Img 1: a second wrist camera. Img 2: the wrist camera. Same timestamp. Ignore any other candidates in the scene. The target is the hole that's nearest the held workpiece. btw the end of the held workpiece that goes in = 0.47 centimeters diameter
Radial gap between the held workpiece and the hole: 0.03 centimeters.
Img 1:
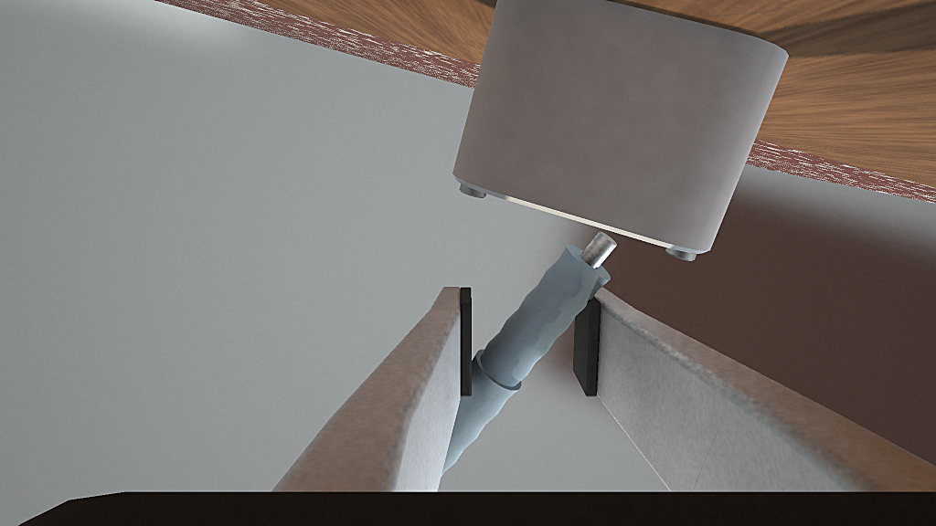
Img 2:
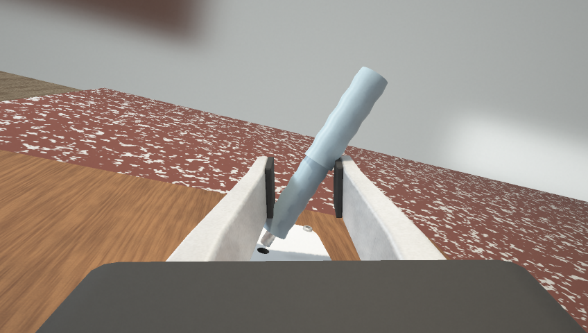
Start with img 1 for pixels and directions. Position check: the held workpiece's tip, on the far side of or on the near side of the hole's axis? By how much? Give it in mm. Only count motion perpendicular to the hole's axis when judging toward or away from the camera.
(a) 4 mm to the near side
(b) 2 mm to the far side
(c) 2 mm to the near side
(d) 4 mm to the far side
a
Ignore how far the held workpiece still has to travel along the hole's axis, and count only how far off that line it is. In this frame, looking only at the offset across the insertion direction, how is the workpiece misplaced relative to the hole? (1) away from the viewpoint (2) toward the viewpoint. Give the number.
2
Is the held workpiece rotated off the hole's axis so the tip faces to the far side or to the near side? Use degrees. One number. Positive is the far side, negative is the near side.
-1
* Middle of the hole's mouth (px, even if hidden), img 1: (611, 212)
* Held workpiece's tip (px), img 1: (608, 238)
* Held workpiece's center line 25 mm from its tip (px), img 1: (538, 322)
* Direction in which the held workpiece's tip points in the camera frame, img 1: [0.55, -0.76, -0.34]
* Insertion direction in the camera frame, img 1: [0.26, -0.93, -0.27]
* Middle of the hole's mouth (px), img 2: (263, 250)
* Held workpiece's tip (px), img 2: (264, 243)
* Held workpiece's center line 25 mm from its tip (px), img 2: (297, 194)
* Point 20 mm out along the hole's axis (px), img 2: (273, 207)
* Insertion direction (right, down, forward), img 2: [-0.24, 0.95, 0.21]
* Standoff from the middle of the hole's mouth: 5 mm
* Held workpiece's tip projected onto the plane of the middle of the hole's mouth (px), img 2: (262, 254)
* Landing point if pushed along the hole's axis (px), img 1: (616, 215)
